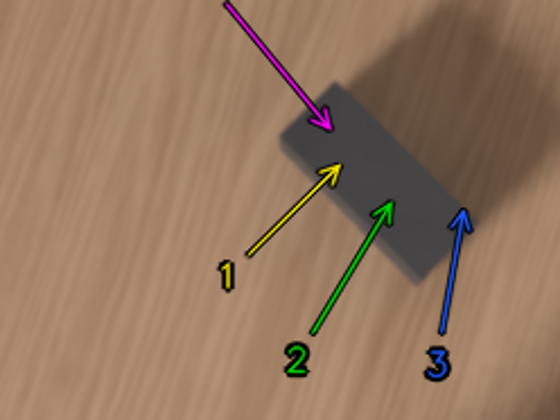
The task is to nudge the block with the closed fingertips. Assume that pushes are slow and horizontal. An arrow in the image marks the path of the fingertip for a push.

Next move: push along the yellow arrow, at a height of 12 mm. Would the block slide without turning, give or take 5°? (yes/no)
no
